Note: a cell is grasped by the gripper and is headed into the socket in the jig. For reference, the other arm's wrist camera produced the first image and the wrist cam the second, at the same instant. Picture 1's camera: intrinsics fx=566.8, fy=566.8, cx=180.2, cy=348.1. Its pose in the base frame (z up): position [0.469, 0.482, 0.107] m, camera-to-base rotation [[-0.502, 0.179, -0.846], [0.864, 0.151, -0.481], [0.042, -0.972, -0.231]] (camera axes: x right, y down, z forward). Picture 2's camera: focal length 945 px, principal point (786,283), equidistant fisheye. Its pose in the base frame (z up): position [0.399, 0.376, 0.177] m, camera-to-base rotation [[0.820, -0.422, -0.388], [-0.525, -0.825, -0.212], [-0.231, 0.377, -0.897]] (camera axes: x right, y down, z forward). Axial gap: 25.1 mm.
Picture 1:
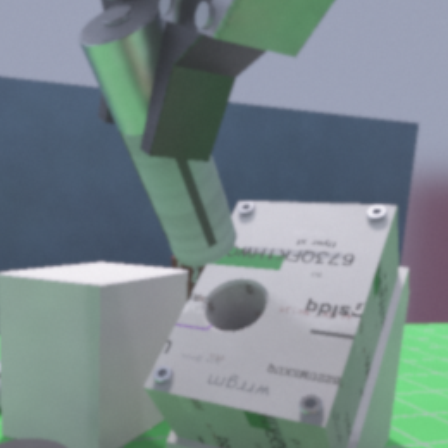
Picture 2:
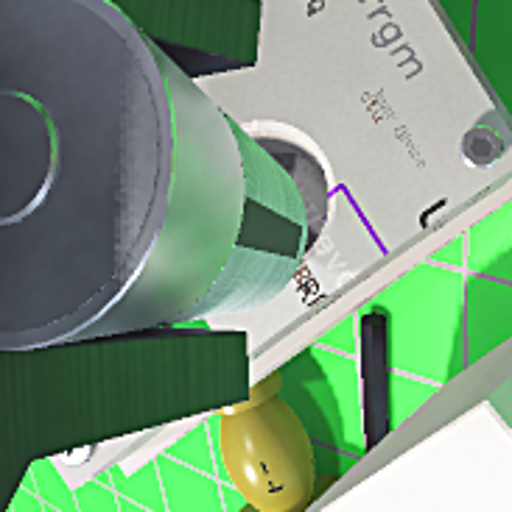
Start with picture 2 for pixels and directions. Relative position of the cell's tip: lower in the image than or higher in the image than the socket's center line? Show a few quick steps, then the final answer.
Tip at (228,229), socket at (259,199)
Gap along the axis ≈ 25.1 mm
Pushed straight in, it lands at (258,240)
Its miss has a component of 41.3 px toward the bottom of the picture
Scale that way ≈ 6.61 px/mm
Offset = 41.3 / 6.61 = 6.2 mm
Final answer: Lower
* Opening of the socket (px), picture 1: (234,304)
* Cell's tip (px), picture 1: (205,243)
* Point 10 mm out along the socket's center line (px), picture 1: (227,285)
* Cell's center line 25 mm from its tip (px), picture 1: (180,179)
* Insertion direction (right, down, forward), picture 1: [0.31, 0.59, 0.75]
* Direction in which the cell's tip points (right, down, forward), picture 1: [0.31, 0.60, 0.74]
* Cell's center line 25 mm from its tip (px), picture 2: (183,215)
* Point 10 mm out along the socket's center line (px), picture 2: (249,192)
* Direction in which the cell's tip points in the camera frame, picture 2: [-0.39, 0.00, 0.92]
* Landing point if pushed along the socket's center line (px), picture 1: (225,295)
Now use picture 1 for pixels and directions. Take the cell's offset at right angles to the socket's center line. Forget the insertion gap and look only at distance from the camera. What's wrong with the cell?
Too far from the camera.
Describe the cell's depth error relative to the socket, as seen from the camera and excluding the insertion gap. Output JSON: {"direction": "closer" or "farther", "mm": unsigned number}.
{"direction": "farther", "mm": 5.9}
